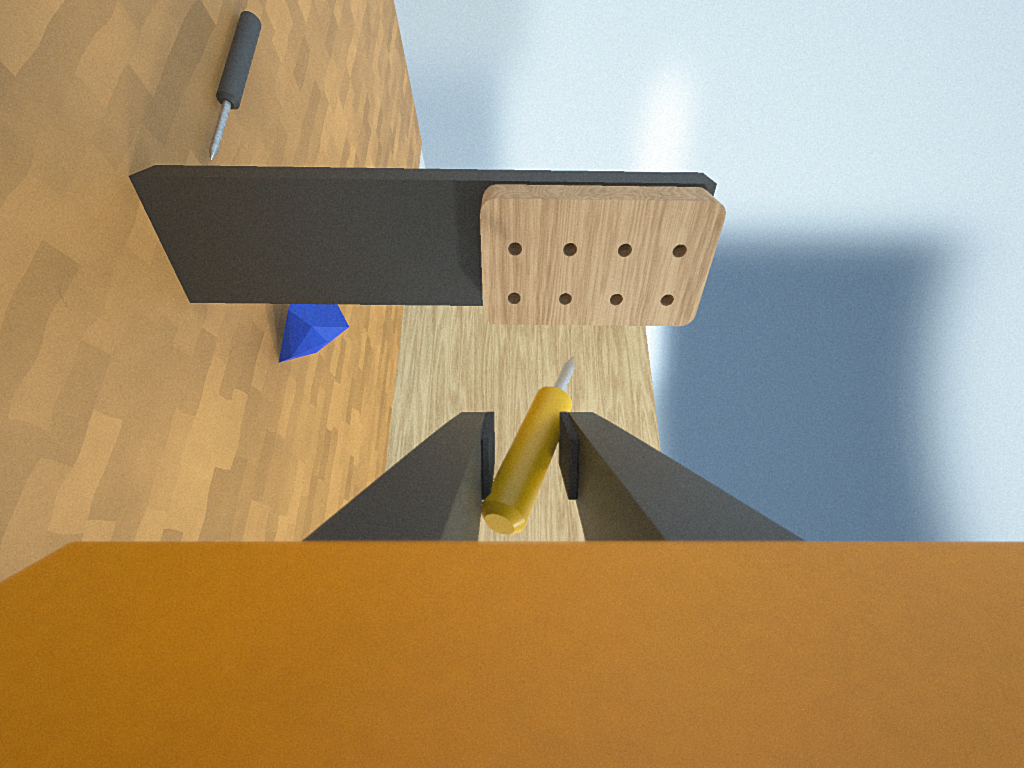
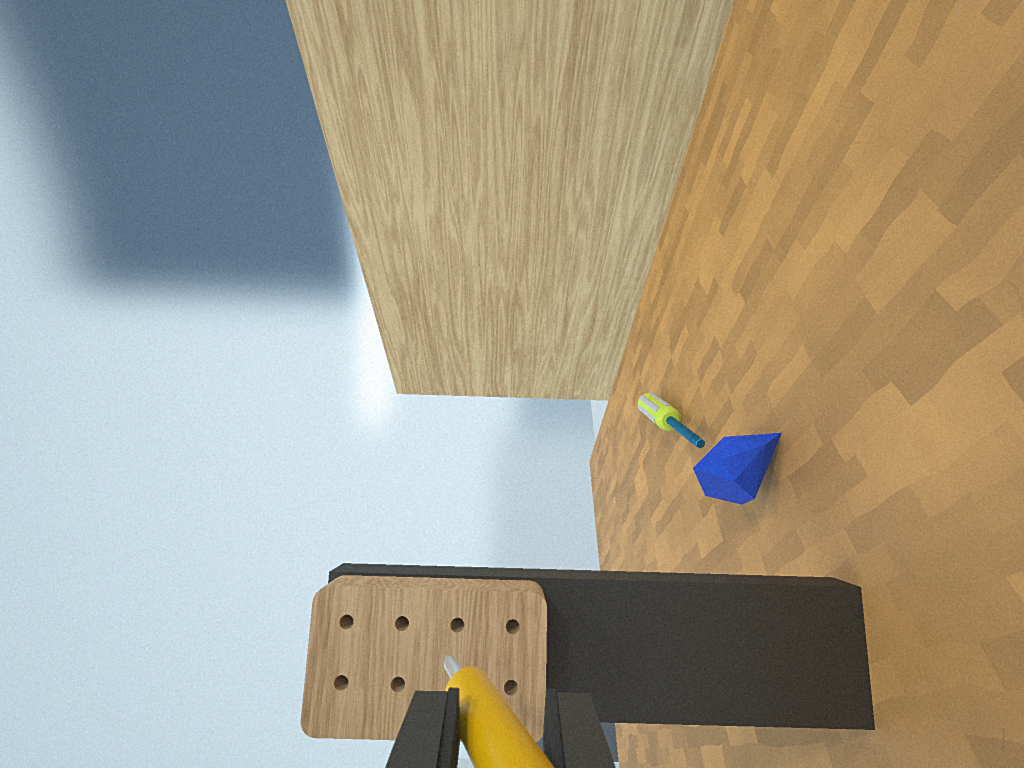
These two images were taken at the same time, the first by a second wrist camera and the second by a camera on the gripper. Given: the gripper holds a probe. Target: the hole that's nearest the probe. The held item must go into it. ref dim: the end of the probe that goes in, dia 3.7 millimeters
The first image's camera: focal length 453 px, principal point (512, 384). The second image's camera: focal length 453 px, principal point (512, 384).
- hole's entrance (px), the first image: (565, 299)
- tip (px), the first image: (573, 357)
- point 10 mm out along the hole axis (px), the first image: (567, 311)
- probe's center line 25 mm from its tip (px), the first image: (552, 404)
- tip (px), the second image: (446, 655)
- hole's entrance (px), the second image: (457, 625)
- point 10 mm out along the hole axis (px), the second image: (454, 635)
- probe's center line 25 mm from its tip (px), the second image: (469, 695)
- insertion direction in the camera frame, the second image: [-0.01, 0.17, 0.98]
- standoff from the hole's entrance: 34.7 mm
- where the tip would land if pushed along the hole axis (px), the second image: (458, 615)
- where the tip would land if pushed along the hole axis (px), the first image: (563, 306)
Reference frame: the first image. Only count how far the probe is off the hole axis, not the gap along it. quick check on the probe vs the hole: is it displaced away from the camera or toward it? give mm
away from the camera, 3.0 mm
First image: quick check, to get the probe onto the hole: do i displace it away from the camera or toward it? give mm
toward the camera, 3.0 mm
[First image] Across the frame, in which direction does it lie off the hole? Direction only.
left
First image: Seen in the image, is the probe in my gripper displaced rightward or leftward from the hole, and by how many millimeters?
Leftward, 1.1 mm
